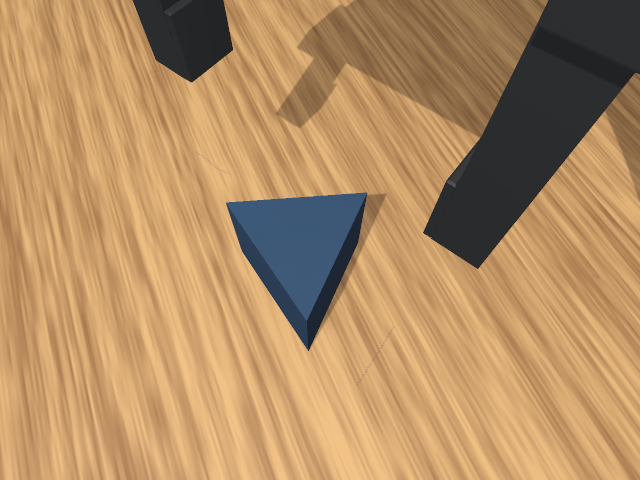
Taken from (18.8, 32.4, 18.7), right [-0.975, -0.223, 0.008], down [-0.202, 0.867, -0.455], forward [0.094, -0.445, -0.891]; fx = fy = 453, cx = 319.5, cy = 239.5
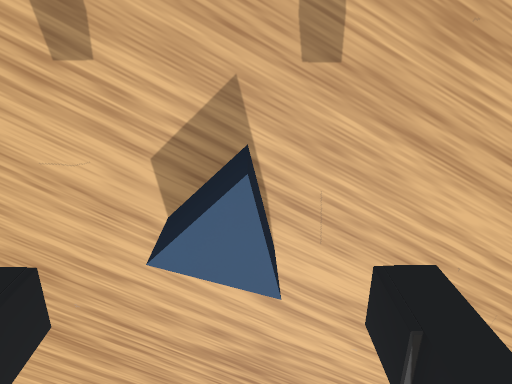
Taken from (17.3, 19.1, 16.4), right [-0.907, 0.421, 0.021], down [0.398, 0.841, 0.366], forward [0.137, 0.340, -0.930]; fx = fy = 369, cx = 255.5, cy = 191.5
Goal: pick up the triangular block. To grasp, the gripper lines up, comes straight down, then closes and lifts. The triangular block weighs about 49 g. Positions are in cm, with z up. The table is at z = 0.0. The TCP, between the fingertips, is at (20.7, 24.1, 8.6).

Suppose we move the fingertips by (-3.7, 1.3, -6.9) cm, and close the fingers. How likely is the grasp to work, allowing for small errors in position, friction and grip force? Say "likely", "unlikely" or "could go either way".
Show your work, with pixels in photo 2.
Open fingertips: (218, 185) and (410, 186)
Their height above the table: 1.7 cm
Way in: a finger hits the triangular block at (213, 281).
Answer: unlikely

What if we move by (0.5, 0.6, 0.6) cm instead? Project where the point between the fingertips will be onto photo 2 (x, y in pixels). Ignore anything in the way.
(200, 338)

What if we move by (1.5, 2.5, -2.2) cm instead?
(211, 325)

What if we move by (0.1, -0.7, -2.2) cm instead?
(202, 235)

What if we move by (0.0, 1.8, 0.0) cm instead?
(239, 346)

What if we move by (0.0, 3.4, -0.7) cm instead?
(262, 364)

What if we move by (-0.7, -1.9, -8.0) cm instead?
(221, 141)
